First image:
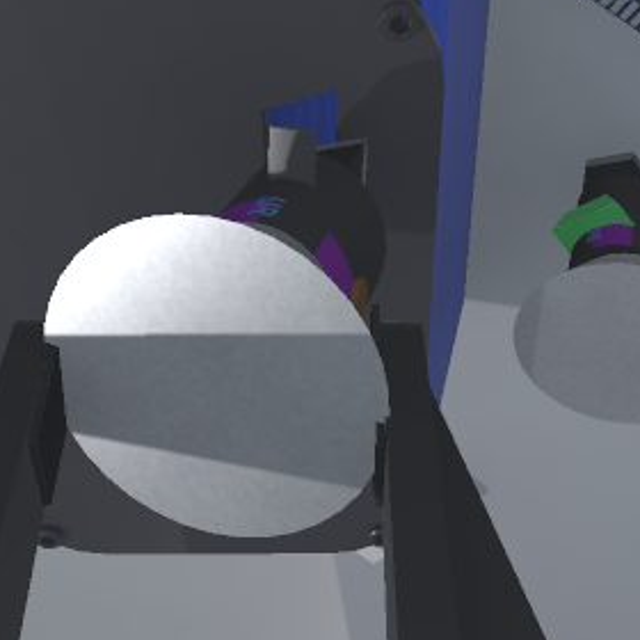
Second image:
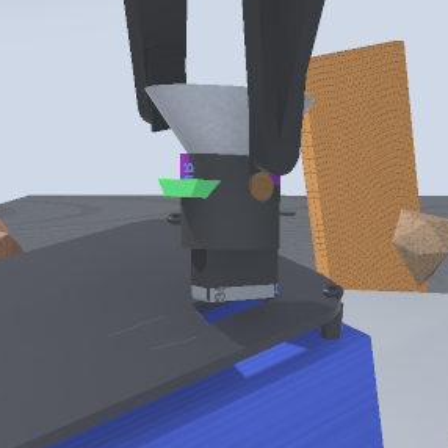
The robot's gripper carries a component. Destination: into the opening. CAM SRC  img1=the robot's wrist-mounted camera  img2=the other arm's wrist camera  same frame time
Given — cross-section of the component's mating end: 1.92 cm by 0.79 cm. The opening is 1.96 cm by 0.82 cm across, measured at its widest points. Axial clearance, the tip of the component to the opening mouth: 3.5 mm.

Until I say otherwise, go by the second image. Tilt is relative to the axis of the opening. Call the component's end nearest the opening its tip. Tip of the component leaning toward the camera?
Yes

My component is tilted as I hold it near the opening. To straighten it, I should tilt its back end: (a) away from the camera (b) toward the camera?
b

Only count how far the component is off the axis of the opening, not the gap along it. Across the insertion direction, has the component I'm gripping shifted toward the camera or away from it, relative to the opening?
It has shifted toward the camera.

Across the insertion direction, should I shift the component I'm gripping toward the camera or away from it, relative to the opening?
I should shift it away from the camera.

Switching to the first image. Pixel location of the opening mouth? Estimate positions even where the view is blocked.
[302, 160]

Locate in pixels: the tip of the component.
[334, 203]

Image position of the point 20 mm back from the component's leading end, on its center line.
[283, 277]

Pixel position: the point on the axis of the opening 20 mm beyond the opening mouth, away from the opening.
[299, 269]

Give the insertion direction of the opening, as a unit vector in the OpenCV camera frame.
[0.01, -0.62, 0.78]

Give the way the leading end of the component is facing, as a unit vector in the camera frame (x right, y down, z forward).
[0.28, -0.40, 0.87]

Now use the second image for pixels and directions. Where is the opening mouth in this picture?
[232, 301]

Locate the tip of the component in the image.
[231, 298]

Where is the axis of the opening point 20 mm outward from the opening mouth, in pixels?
[233, 215]

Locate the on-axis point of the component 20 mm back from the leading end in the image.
[231, 202]

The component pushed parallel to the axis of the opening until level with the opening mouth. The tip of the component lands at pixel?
[230, 313]

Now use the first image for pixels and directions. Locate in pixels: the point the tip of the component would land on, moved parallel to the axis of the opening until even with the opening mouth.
[333, 186]
